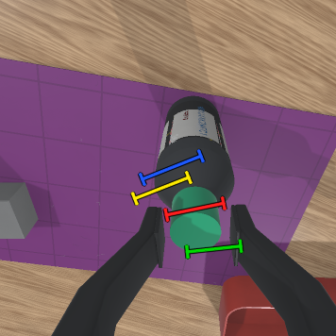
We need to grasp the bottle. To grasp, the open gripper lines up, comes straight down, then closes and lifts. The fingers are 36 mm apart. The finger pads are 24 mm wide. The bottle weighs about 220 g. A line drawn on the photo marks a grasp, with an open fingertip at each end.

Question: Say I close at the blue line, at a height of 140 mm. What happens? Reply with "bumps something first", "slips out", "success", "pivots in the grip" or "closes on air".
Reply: closes on air
